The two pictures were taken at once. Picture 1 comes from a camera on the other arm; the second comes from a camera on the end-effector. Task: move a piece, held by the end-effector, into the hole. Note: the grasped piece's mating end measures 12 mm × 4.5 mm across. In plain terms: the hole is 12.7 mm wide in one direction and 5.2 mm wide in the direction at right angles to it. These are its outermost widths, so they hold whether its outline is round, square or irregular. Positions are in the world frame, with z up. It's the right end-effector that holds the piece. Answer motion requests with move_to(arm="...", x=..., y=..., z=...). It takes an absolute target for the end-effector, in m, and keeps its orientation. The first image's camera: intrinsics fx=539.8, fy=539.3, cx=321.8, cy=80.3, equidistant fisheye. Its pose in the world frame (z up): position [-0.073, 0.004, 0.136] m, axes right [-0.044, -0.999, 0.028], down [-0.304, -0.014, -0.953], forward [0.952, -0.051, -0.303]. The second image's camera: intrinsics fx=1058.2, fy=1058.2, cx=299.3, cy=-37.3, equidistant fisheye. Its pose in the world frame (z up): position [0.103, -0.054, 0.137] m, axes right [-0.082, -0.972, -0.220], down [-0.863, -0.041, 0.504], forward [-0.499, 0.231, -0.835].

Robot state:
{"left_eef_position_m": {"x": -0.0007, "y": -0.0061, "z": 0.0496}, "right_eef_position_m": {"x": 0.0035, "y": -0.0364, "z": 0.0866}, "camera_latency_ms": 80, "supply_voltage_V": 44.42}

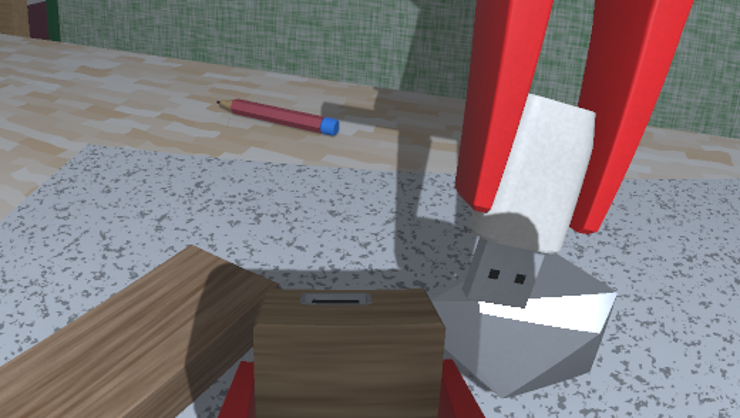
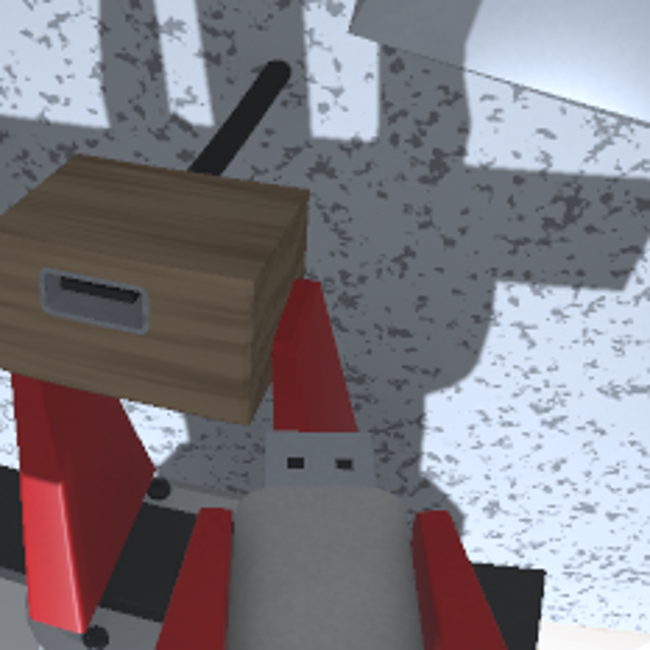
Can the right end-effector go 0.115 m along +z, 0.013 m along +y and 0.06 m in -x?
move_to(arm="right", x=-0.0565, y=-0.0234, z=0.2016)

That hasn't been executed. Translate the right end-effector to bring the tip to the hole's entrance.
move_to(arm="right", x=0.0150, y=-0.0084, z=0.0789)
